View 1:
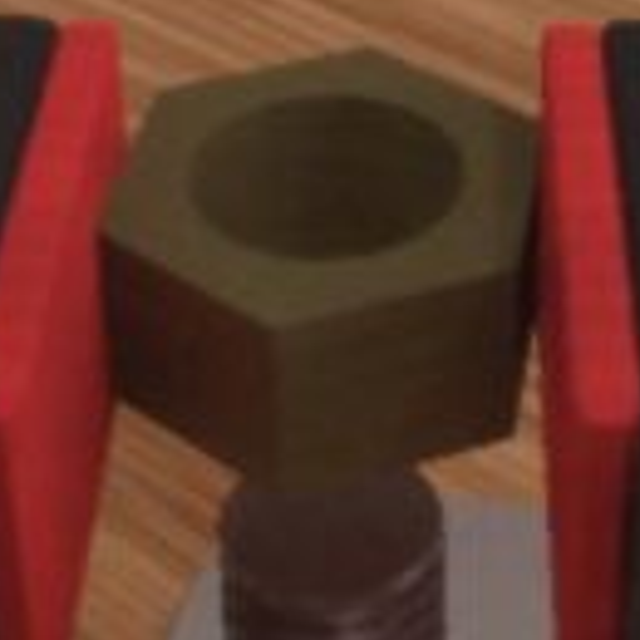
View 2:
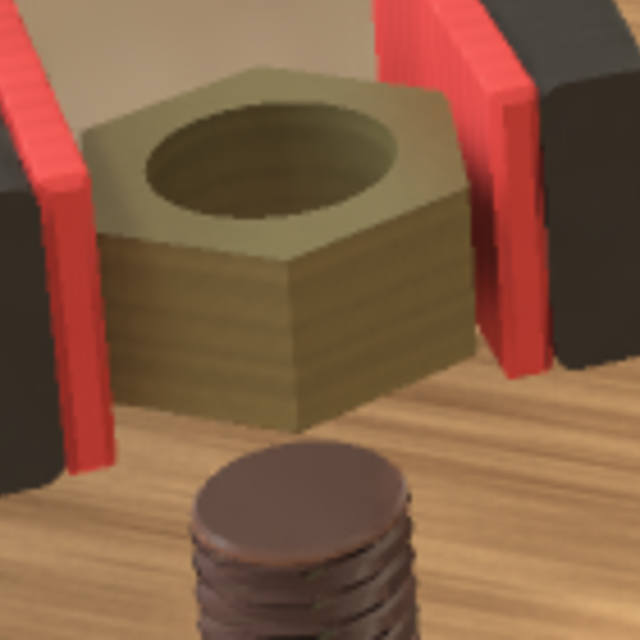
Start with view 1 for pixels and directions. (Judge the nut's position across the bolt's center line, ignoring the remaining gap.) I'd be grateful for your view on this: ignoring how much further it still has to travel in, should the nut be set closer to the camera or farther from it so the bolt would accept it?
closer
